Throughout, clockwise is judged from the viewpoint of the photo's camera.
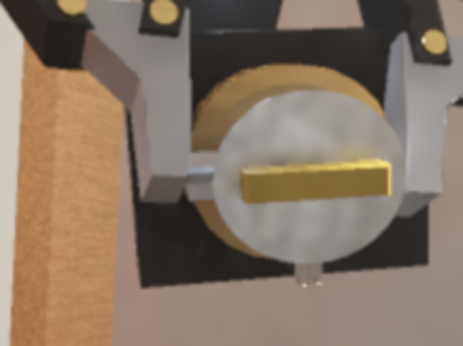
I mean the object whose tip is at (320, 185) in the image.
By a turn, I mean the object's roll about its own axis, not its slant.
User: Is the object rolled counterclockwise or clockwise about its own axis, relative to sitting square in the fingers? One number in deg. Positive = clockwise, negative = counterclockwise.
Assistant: -8
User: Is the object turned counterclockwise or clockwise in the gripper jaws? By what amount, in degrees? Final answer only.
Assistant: Counterclockwise, 8°
